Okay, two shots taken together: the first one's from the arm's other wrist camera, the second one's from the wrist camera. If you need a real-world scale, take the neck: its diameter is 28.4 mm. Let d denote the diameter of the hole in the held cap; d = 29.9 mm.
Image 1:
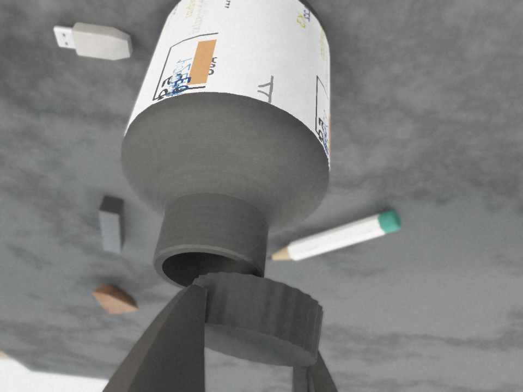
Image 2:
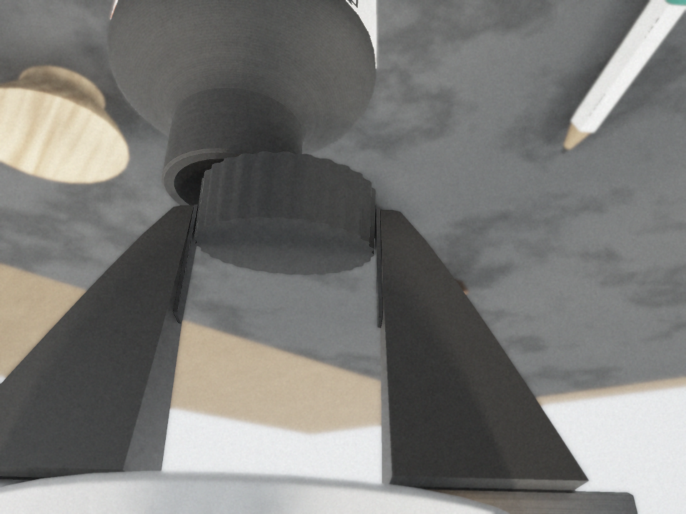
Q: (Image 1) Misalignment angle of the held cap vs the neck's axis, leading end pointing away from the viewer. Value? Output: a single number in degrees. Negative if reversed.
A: -5
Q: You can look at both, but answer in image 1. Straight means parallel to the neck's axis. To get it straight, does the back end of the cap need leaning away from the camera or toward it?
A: Toward the camera
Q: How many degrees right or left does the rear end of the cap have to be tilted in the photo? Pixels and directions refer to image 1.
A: 6° right.
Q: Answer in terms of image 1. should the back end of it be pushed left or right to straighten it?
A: right
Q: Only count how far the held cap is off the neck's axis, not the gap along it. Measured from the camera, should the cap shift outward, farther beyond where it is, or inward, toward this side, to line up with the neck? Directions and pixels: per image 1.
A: Inward
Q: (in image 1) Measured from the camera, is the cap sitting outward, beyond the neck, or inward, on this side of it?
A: Outward
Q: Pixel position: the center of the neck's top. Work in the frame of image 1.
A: (208, 274)
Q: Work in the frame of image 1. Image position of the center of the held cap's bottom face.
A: (257, 299)
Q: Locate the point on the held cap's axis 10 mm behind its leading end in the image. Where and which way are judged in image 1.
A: (248, 338)
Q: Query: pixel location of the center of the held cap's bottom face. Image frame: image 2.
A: (289, 192)
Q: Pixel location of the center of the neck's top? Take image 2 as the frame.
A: (231, 191)
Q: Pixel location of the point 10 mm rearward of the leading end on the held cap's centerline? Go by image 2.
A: (285, 240)
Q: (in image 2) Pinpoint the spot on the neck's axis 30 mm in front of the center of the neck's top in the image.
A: (214, 329)
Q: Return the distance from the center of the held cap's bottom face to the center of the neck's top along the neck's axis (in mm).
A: 3.4 mm
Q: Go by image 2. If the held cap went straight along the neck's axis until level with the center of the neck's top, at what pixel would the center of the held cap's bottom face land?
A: (290, 178)
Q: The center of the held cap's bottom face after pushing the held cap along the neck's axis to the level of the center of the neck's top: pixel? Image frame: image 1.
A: (258, 287)
